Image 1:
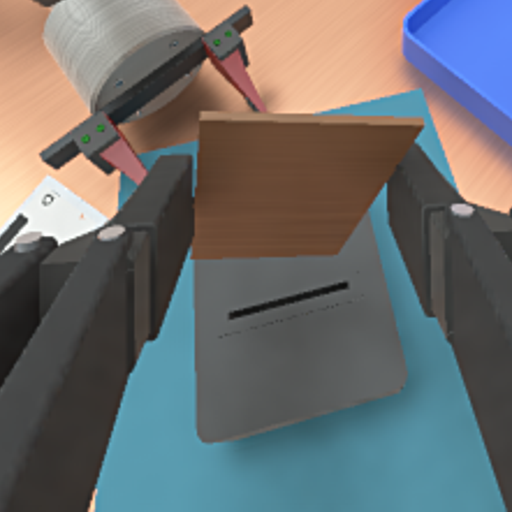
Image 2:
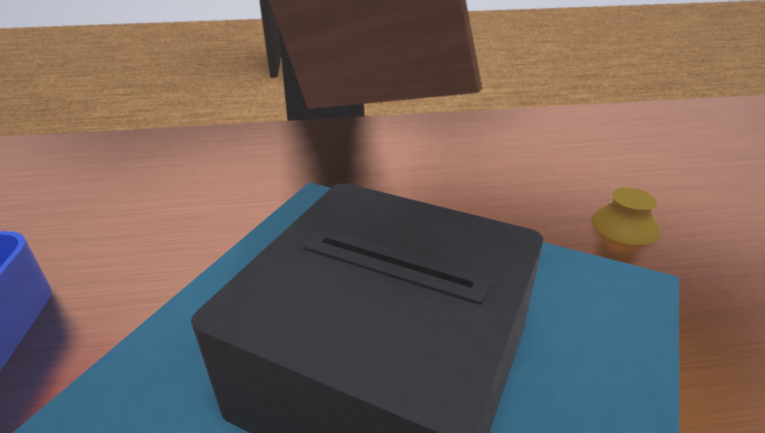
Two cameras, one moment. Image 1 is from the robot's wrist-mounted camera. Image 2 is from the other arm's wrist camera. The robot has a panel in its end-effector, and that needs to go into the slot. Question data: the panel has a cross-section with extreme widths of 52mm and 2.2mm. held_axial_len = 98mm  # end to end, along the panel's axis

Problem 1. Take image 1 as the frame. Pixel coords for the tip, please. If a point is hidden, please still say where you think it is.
(265, 254)
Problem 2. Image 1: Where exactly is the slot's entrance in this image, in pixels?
(289, 300)
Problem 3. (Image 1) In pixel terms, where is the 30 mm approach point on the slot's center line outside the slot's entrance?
(278, 286)
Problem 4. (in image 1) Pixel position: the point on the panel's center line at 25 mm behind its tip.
(275, 229)
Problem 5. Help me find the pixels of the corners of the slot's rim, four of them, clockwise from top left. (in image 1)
(228, 312), (347, 280), (349, 288), (228, 320)
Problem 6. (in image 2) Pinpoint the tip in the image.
(384, 100)
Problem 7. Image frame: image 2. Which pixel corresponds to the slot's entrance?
(393, 260)
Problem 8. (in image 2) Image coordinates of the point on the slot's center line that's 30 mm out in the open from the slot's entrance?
(393, 179)
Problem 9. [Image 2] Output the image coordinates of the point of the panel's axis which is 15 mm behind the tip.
(367, 39)
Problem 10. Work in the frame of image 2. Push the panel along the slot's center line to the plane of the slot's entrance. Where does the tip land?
(386, 271)
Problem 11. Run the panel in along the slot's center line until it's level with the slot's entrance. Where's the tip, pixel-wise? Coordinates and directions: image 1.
(287, 285)
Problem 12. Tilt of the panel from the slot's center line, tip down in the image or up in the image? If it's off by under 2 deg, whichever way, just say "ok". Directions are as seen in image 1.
Down
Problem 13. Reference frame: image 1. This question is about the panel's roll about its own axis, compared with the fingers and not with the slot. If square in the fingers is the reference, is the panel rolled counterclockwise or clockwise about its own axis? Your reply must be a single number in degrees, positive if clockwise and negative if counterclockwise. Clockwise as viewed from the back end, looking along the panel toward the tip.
0
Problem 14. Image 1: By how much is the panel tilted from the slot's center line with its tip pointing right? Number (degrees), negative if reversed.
-16
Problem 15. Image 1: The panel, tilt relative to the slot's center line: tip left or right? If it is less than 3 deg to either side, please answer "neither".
Left
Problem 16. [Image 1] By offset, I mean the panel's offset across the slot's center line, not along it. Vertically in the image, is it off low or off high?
High
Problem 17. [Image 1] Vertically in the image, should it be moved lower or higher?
Lower
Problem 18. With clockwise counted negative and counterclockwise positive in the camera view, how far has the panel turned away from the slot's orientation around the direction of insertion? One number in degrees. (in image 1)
-7°
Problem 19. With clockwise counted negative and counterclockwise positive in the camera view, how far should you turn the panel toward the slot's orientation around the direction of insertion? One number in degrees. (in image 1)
+7°
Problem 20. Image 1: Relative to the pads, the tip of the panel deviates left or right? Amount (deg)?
9 deg left
